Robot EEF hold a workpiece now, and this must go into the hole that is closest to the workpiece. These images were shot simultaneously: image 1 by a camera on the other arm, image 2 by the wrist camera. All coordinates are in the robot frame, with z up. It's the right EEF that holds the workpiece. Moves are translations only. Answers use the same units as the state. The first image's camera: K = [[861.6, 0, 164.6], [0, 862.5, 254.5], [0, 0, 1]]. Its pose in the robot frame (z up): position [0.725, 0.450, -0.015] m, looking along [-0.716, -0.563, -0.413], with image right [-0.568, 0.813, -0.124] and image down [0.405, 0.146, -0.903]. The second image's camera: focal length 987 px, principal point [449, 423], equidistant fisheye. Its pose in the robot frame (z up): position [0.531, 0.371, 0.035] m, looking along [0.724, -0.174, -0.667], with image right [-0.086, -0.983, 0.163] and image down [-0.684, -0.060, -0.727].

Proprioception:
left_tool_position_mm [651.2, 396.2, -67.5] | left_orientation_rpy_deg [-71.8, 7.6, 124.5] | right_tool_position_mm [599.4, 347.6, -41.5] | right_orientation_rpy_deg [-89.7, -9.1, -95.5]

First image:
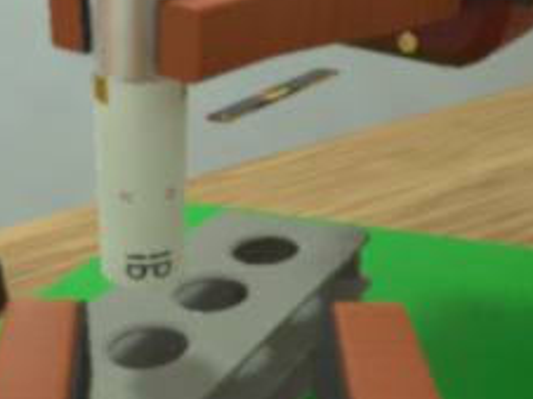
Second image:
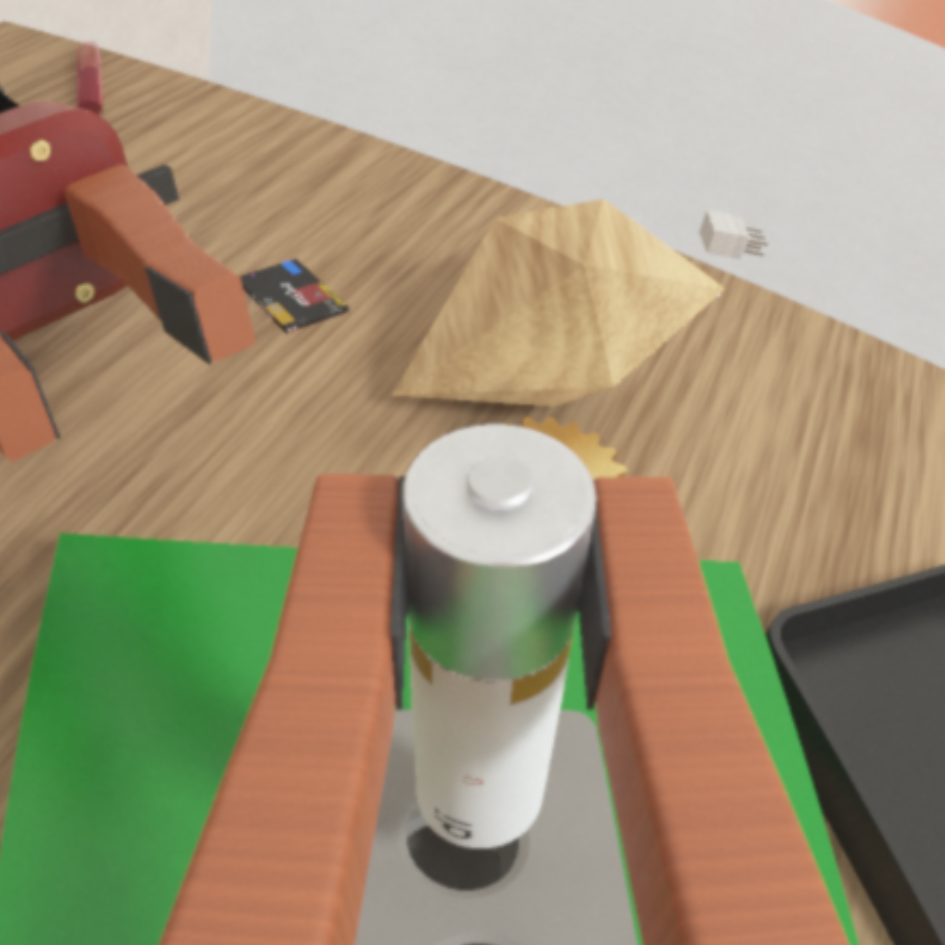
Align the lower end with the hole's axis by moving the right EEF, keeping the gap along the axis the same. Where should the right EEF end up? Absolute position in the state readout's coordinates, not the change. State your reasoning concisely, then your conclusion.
Now at [599.4, 347.6, -41.5]
Move by [1.0, -1.2, 0.0]
x: 599.4 + 1.0 = 600.4
y: 347.6 - 1.2 = 346.4
z: -41.5 + 0.0 = -41.5
Final answer: [600.4, 346.4, -41.5]
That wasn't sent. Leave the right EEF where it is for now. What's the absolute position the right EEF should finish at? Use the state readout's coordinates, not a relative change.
[599.4, 347.6, -41.5]
